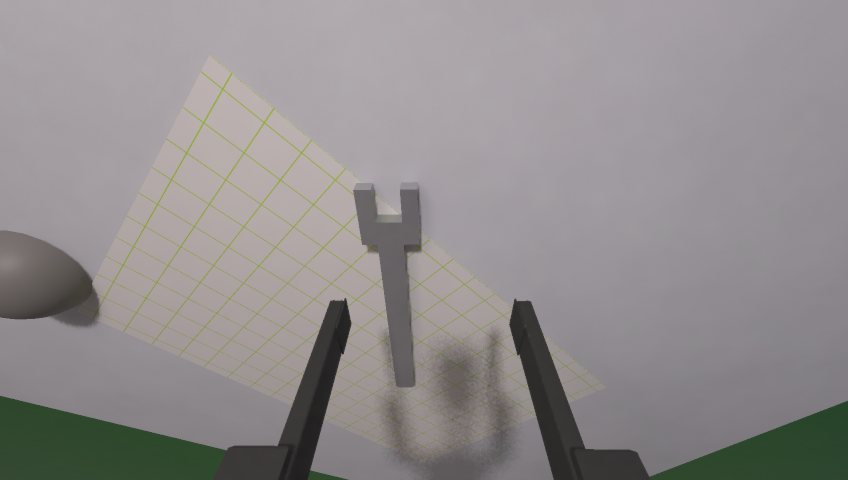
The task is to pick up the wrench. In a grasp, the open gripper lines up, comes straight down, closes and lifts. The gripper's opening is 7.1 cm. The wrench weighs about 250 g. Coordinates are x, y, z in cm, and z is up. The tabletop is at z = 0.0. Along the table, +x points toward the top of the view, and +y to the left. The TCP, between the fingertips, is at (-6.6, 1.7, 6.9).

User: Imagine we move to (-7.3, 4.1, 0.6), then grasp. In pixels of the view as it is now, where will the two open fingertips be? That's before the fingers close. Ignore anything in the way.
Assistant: (332, 242) and (447, 241)

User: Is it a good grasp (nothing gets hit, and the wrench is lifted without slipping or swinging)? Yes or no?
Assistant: Yes

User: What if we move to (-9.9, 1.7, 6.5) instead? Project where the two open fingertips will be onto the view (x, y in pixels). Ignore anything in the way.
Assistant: (359, 350) and (499, 351)

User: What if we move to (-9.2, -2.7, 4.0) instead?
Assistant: (444, 307) and (572, 307)

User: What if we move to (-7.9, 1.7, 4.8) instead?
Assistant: (361, 298) and (498, 298)
